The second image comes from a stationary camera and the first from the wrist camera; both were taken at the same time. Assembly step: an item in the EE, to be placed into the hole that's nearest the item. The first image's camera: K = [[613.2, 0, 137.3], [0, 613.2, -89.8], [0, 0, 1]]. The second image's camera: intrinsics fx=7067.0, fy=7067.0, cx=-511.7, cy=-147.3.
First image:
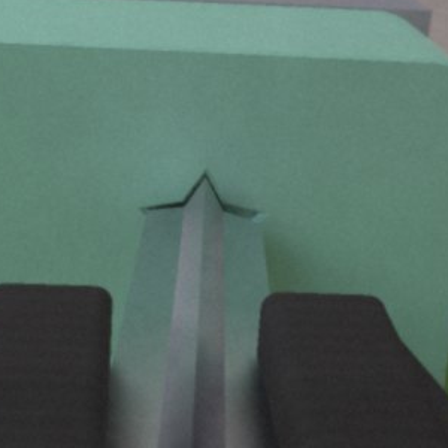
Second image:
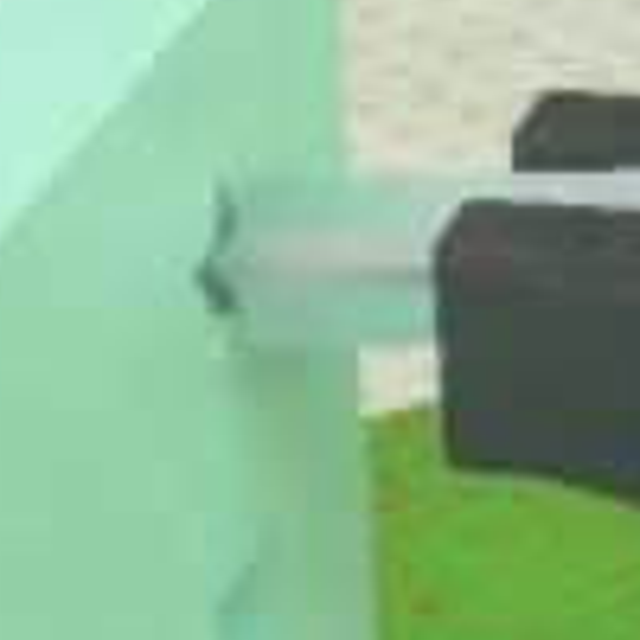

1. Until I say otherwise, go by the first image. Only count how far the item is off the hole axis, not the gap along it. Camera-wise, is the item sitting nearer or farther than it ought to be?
nearer
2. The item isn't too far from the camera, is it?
No, it isn't.
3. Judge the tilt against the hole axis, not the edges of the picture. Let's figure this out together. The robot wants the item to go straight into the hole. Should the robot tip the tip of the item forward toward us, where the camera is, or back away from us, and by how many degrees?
Forward toward us, 10 degrees.
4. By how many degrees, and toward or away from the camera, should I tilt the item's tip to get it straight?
10 degrees, toward the camera.
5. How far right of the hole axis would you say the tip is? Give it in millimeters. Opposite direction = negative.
-0.1
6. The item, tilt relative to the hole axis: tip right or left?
Right
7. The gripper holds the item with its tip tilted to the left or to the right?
The tip is tilted to the right.
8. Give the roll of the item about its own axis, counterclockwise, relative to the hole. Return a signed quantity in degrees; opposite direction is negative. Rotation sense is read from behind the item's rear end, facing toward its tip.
1
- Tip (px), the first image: [202, 235]
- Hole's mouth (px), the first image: [202, 229]
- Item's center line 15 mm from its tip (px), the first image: [197, 328]
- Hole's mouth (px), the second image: [226, 268]
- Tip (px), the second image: [253, 259]
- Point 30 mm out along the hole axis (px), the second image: [616, 297]
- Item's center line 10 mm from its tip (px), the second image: [372, 258]
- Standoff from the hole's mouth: 2.2 mm
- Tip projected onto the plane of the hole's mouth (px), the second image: [224, 257]
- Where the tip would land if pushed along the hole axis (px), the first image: [200, 221]
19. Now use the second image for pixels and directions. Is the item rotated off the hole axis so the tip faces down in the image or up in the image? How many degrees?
4 degrees down
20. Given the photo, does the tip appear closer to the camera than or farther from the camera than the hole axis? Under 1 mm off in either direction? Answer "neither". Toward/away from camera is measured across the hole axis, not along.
neither
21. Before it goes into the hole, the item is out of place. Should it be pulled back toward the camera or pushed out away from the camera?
Pushed out
